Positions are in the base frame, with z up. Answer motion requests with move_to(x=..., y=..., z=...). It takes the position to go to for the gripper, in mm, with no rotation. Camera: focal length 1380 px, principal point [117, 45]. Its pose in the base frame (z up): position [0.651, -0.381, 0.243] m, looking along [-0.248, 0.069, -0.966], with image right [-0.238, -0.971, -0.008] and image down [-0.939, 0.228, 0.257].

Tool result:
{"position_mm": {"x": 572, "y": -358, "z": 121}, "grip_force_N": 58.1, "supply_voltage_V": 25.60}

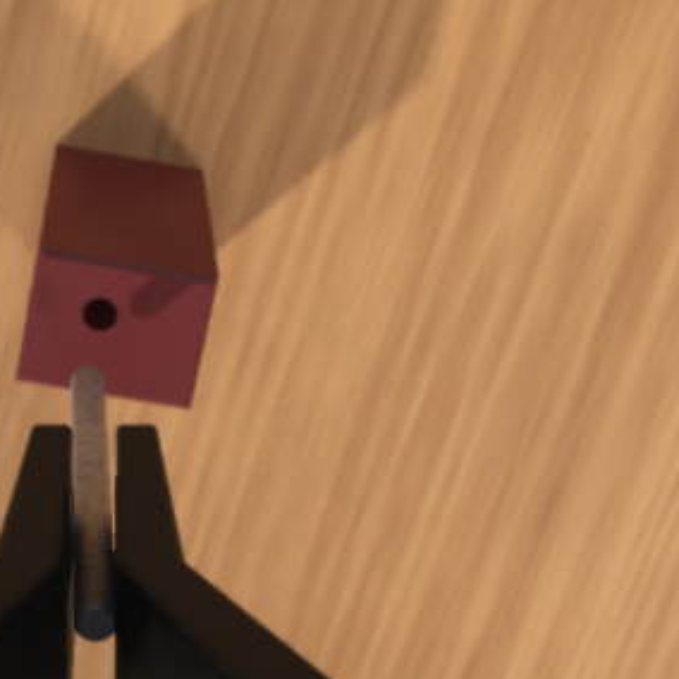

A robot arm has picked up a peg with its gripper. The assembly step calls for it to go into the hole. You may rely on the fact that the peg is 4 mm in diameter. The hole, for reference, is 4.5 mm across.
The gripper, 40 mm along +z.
move_to(x=572, y=-358, z=161)
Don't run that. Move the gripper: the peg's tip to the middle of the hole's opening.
move_to(x=577, y=-361, z=114)
